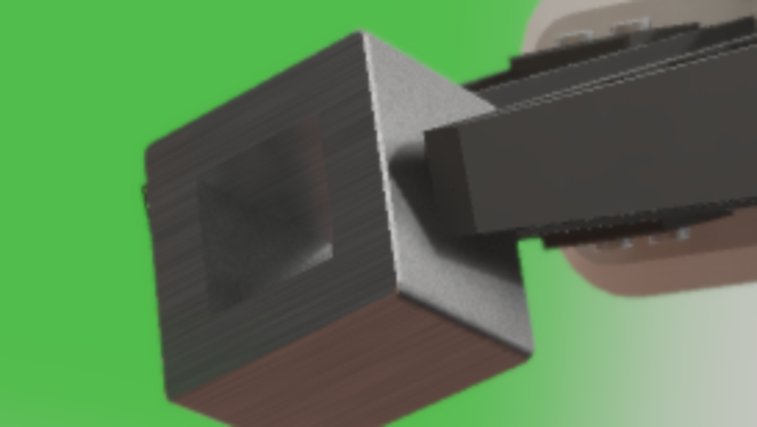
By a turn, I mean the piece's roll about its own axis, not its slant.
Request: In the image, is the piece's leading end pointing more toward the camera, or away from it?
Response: Toward
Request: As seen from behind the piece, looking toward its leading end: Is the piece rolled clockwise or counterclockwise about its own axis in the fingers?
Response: Clockwise
